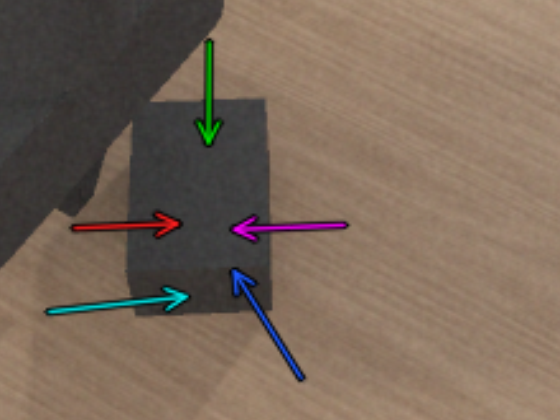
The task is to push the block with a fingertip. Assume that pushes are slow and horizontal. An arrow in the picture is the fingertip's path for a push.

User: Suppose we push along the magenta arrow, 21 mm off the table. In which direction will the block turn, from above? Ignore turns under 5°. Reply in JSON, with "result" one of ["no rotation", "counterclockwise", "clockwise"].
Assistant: {"result": "clockwise"}
